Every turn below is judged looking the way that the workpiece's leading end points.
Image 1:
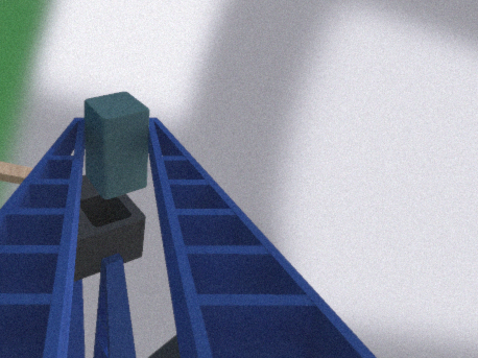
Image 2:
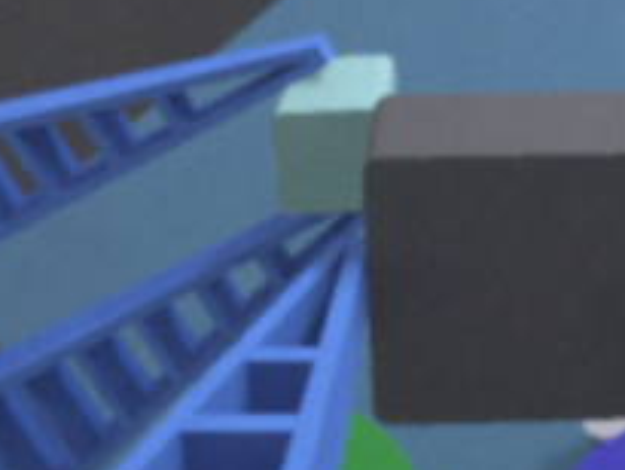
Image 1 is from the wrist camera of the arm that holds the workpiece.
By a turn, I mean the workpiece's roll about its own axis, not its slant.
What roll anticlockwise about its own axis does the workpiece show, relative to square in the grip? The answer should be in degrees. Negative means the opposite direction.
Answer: 25.8

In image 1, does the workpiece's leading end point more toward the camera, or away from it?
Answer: Away
